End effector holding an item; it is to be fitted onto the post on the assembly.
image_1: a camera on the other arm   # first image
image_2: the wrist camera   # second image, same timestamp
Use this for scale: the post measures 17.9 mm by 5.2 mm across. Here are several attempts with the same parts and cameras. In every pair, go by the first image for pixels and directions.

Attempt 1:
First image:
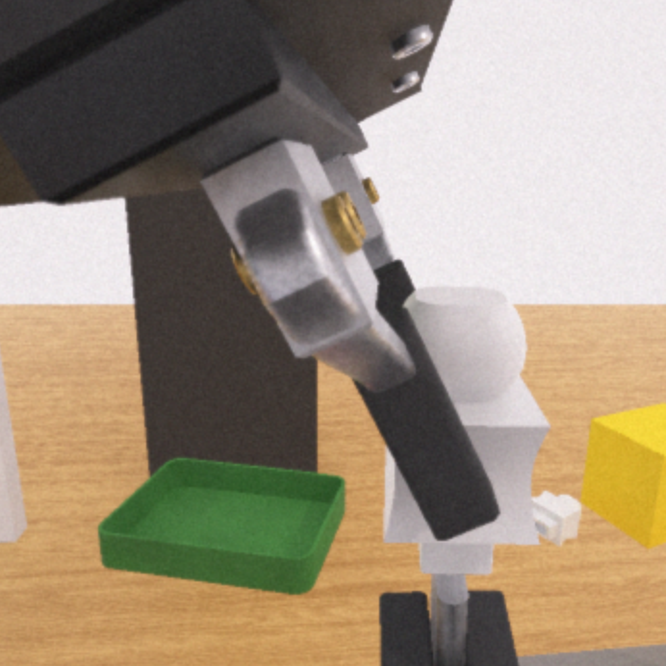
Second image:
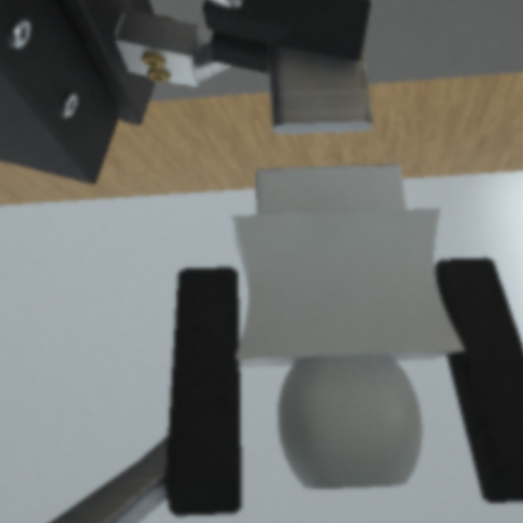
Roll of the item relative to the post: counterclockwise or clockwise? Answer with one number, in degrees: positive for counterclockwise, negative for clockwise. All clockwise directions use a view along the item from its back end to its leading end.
0
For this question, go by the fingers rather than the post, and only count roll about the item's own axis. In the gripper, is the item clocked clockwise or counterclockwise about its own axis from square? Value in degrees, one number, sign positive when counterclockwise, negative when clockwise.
0
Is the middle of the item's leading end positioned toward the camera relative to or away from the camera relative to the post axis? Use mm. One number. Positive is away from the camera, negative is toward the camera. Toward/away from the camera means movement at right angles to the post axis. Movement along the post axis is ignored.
-0.3
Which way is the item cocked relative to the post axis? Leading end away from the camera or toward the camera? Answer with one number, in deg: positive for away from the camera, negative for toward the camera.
0
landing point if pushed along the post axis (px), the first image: [447, 570]

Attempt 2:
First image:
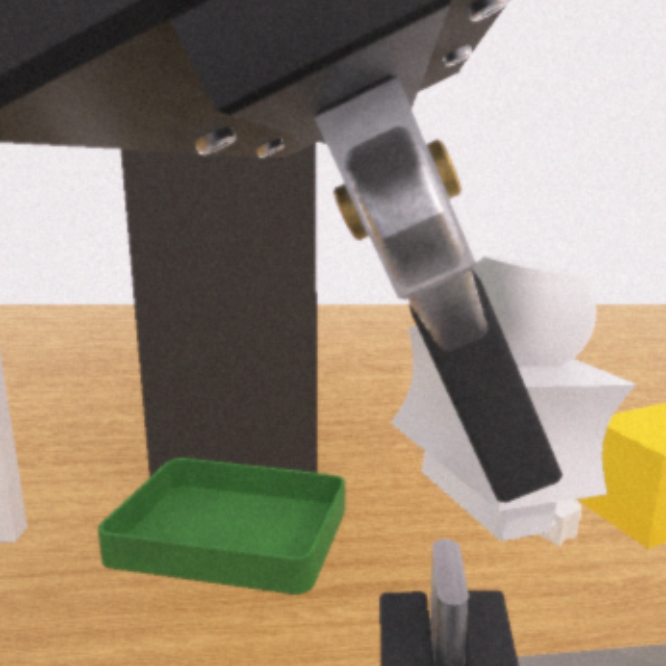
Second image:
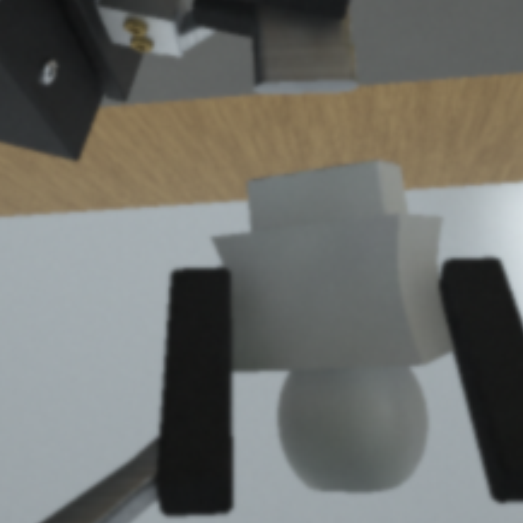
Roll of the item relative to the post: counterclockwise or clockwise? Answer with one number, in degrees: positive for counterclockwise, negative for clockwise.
29
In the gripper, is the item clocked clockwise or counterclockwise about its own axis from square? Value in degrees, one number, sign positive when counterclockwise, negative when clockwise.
29
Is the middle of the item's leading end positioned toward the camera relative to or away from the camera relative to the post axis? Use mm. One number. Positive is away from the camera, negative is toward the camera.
2.9
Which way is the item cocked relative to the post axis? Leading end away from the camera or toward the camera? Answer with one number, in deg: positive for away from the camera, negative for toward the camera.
-4
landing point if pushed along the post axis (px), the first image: [477, 562]

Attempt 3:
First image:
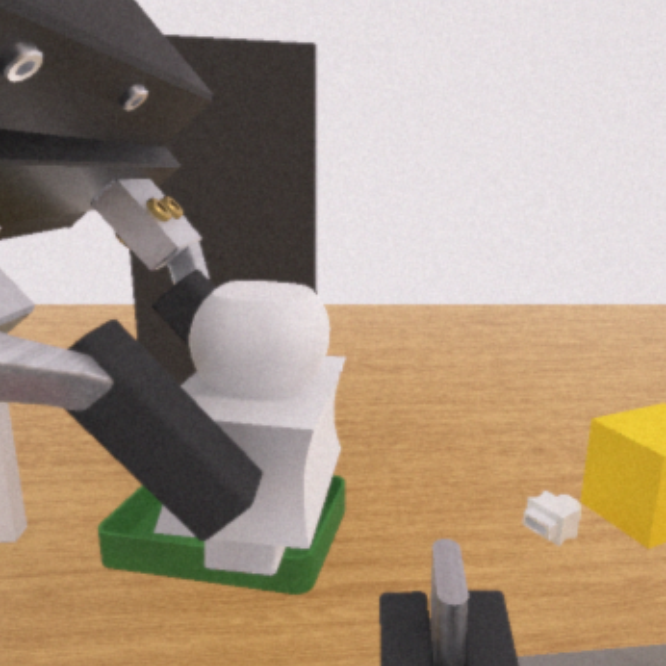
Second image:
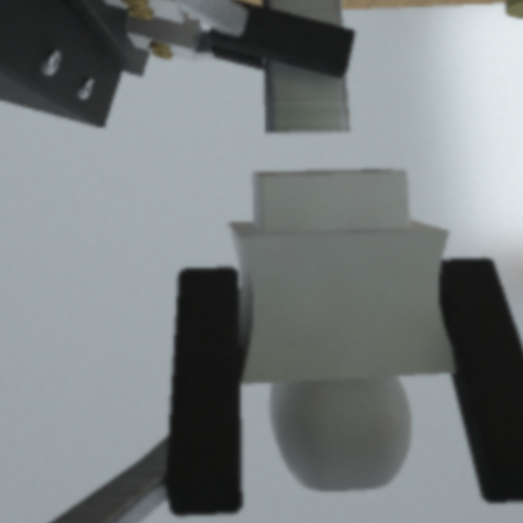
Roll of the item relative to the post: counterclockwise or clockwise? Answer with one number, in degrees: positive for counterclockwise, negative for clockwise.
-3
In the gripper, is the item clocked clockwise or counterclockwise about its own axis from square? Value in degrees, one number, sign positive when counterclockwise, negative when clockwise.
-6
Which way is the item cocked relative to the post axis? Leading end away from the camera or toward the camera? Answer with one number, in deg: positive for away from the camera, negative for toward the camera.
0
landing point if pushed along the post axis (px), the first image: [262, 570]
